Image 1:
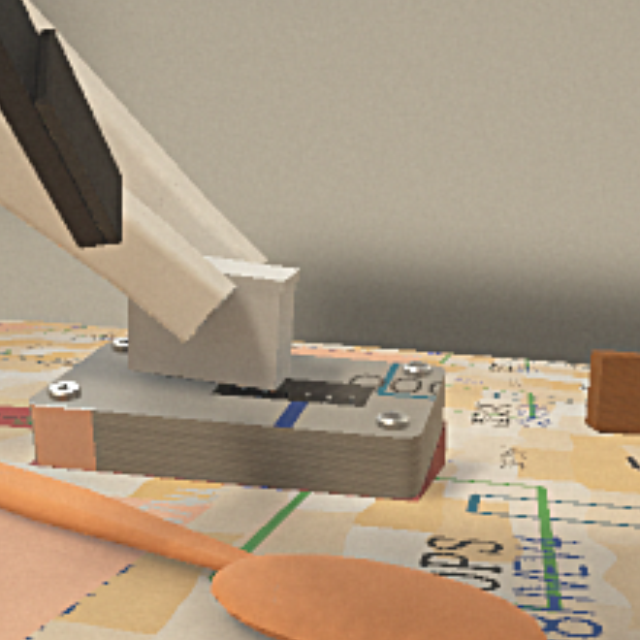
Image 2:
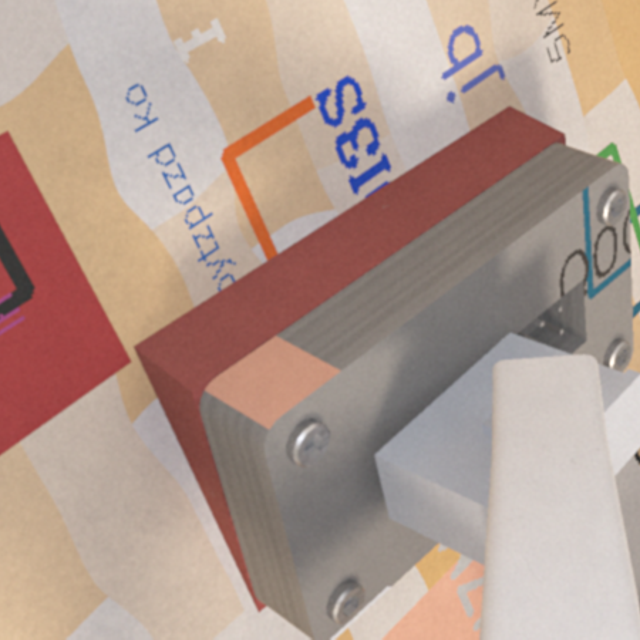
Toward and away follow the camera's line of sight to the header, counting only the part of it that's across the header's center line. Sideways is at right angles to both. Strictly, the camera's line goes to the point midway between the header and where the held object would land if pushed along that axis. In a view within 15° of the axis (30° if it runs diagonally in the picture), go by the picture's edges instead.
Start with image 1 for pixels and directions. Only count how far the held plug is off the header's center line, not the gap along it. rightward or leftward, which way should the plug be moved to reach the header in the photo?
rightward
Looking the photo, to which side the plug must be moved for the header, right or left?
Right
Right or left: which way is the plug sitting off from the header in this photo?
left
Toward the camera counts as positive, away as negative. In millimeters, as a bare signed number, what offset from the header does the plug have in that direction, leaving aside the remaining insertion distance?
-7
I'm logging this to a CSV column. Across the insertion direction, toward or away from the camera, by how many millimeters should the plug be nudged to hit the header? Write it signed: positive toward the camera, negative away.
7
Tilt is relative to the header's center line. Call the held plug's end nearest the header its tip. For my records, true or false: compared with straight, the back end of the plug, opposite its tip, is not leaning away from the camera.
False
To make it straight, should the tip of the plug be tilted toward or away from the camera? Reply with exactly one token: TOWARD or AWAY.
AWAY
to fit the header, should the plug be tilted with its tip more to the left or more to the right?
right
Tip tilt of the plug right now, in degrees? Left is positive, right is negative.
+3.8°
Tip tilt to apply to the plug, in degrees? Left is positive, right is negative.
-3.8°
